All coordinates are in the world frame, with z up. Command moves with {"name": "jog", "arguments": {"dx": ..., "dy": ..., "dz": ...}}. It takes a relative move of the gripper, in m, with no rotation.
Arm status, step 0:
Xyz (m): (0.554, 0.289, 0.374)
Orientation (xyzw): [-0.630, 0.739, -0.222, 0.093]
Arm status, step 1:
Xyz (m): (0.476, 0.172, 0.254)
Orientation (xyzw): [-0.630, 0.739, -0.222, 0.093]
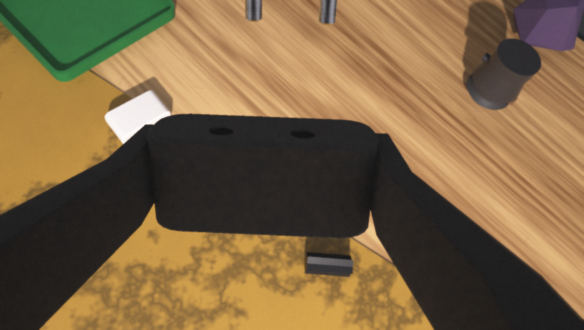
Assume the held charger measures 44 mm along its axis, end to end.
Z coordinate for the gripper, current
0.254 m
